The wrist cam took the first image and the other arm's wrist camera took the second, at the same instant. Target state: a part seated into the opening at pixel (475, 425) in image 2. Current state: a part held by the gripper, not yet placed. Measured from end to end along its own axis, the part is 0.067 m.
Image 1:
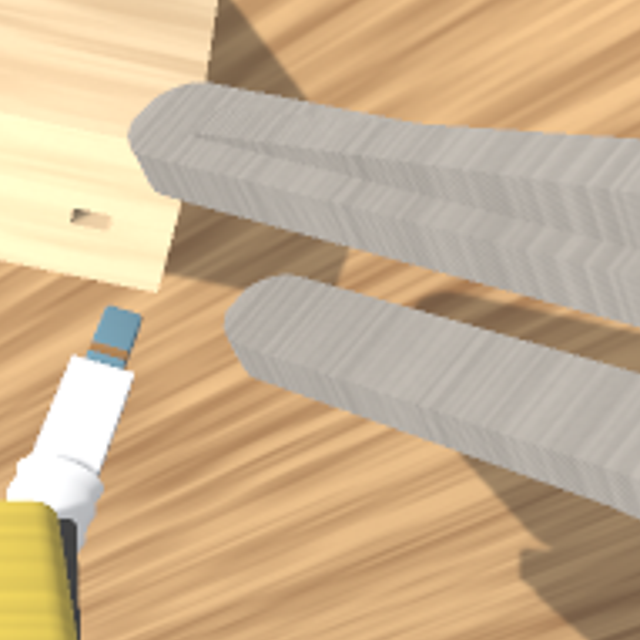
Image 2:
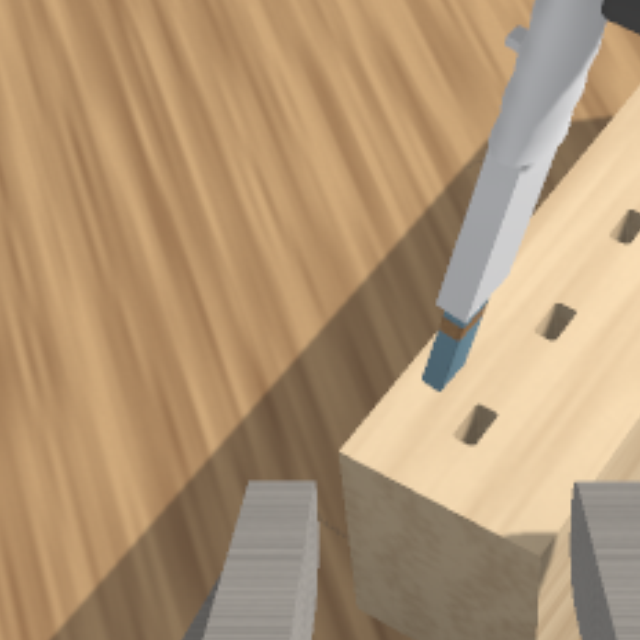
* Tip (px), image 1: (123, 316)
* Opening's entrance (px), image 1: (91, 219)
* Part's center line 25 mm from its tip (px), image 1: (60, 477)
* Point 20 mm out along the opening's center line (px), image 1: (62, 374)
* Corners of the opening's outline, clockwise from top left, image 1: (73, 207), (113, 216), (110, 231), (70, 223)
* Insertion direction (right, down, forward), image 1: [0.15, -0.81, 0.56]
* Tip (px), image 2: (442, 374)
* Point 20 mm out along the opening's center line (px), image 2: (473, 256)
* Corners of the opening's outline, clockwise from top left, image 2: (477, 402), (499, 413), (473, 447), (451, 436)
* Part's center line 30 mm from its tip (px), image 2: (550, 72)
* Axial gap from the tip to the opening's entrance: 11.5 mm
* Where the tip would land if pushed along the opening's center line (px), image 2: (445, 465)
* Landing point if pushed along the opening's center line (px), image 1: (138, 229)
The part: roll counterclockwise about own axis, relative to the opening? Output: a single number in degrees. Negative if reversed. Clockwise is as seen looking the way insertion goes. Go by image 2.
0
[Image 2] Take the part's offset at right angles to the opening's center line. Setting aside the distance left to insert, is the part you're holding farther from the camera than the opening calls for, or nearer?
Nearer
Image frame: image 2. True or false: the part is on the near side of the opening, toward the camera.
True
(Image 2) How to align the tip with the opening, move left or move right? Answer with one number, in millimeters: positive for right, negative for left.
+2.5
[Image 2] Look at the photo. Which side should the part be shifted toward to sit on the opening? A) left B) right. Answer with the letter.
B
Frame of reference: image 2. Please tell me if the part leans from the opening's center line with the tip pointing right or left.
Left
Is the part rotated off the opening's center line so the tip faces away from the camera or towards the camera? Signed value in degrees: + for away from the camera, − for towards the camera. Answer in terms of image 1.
+12
